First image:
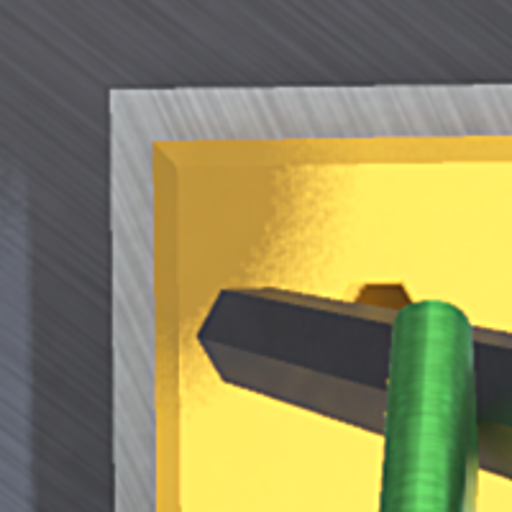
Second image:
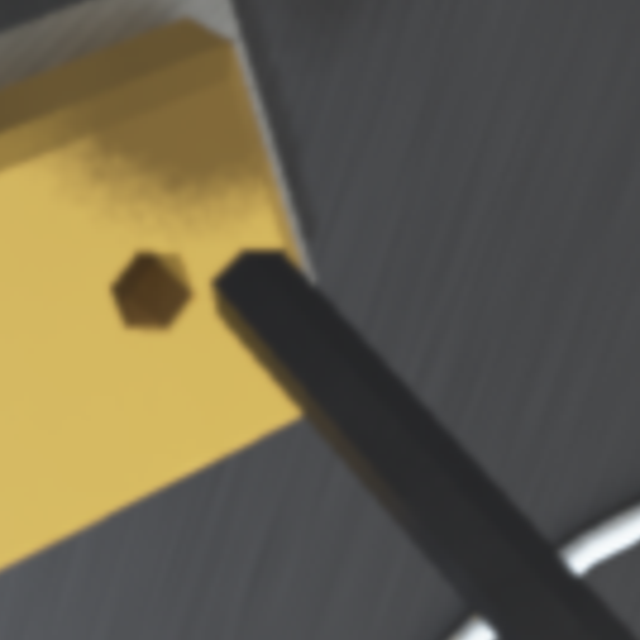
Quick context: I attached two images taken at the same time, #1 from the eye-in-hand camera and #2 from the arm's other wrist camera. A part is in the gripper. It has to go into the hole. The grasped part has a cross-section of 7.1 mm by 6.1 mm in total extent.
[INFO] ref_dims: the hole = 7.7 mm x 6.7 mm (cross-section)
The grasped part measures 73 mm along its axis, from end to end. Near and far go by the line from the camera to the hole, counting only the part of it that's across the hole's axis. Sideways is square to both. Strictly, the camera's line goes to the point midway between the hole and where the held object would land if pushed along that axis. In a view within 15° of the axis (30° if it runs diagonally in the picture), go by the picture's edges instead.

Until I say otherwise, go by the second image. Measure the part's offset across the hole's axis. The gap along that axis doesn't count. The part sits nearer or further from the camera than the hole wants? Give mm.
Nearer, 6.5 mm.
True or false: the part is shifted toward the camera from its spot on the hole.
True
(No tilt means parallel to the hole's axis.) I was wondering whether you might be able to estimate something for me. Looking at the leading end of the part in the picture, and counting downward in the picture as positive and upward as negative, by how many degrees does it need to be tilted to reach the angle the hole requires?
+10°
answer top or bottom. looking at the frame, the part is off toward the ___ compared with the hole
top
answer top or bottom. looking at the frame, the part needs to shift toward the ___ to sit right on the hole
bottom
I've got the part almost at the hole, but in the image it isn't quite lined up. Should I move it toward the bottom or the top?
bottom
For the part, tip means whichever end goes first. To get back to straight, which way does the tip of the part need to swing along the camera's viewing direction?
Away from the camera
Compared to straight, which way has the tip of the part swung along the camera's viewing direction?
Toward the camera
